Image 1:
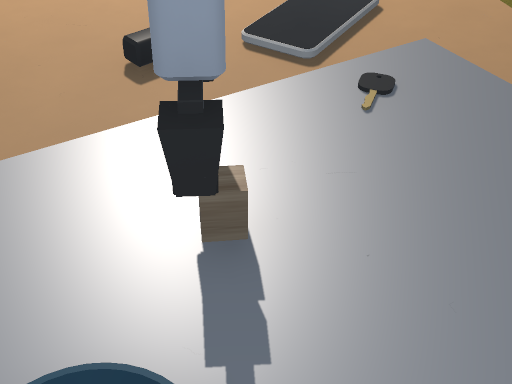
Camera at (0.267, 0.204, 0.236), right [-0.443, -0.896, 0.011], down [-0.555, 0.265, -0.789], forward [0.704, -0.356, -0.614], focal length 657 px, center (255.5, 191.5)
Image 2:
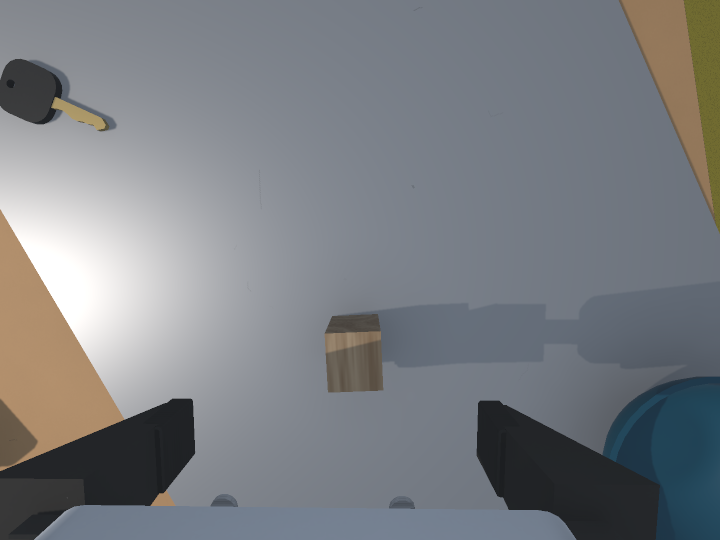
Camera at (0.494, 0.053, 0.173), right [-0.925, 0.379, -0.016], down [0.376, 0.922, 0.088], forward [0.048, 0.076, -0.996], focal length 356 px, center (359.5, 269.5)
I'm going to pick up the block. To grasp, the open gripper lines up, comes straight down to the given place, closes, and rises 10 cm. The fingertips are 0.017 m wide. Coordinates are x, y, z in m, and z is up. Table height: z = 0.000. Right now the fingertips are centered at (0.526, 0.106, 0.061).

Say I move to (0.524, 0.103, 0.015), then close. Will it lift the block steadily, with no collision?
Yes

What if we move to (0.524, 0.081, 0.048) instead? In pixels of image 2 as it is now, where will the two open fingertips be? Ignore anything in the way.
(188, 343) and (446, 344)

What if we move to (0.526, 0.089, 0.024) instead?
(219, 346) and (435, 347)
